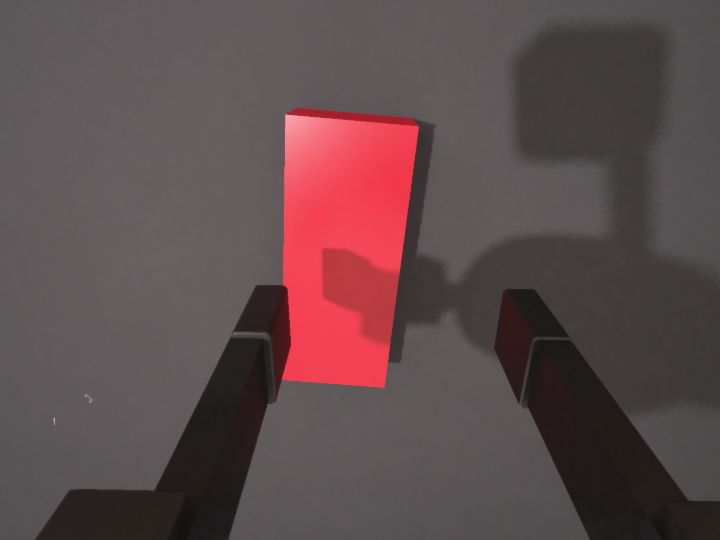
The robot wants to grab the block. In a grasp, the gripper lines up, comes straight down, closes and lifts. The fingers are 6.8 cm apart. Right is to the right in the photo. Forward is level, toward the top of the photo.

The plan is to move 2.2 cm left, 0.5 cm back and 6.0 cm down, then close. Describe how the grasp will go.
It's held firmly, and lifts cleanly.

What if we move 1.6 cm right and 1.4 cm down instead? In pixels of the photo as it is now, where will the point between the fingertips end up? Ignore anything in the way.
(435, 298)

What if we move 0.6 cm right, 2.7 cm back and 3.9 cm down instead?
(401, 326)

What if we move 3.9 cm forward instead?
(397, 204)

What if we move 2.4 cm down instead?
(390, 285)
